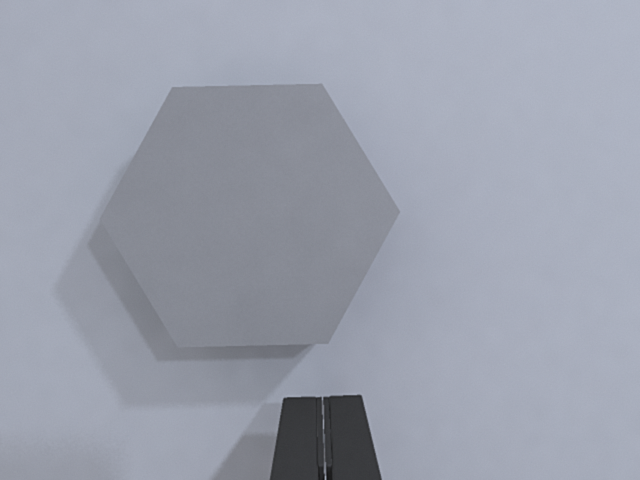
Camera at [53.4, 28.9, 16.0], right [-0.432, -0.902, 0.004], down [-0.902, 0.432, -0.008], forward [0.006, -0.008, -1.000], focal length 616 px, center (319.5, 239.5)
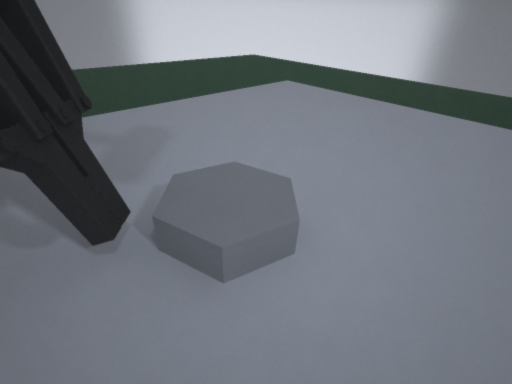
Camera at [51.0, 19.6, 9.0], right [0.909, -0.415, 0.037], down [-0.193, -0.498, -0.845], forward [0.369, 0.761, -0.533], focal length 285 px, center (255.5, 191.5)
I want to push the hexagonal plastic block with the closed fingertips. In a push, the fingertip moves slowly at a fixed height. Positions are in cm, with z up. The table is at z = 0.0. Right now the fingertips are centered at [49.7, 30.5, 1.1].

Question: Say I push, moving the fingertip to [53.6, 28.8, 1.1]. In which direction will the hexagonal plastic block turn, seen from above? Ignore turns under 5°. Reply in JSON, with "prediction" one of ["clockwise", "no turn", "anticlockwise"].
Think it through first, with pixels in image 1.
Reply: The push goes from [323, 413] to [314, 237].
In image 1, it goes mostly up.
The center of mass is at [254, 217].
The push's line passes right of the center of mass.
Pushing up, right of the center of mass, turns it counterclockwise.
Answer: {"prediction": "anticlockwise"}
